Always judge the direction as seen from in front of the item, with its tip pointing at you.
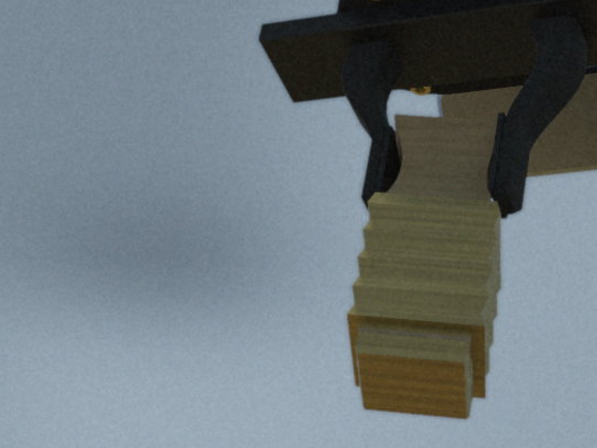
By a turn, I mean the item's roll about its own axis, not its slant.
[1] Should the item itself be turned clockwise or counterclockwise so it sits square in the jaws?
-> counterclockwise
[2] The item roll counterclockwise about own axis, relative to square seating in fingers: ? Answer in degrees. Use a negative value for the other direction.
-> -16
